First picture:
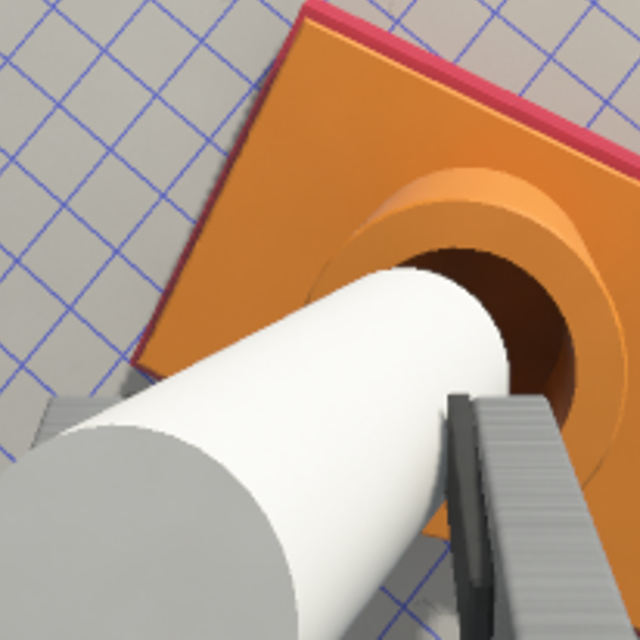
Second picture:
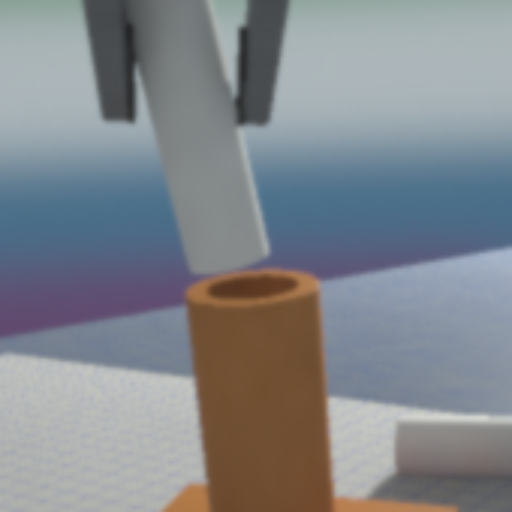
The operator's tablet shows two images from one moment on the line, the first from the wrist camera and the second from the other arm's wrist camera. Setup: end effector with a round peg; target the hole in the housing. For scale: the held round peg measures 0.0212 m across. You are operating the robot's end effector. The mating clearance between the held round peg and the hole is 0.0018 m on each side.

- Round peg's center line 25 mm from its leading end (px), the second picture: (206, 166)
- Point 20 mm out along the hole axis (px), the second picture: (245, 211)
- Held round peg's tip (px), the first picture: (406, 374)
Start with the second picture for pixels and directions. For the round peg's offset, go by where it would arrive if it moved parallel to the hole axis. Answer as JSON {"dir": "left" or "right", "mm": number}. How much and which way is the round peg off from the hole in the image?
{"dir": "left", "mm": 5}
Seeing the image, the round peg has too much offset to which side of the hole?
The left
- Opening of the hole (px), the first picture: (459, 367)
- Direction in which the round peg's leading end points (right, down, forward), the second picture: [0.21, 0.91, 0.36]
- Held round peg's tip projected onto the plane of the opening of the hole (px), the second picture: (232, 288)
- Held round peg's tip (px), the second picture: (229, 260)
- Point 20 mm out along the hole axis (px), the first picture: (454, 398)
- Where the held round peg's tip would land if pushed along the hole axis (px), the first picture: (409, 363)
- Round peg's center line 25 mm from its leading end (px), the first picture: (354, 418)
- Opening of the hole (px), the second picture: (252, 286)
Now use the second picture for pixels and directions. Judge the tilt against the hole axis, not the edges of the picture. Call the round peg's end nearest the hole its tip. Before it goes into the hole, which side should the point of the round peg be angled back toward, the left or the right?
It should be angled back toward the left.
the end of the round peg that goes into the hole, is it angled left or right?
right
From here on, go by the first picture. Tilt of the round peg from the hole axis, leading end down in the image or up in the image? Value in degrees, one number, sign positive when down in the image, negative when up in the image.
-1
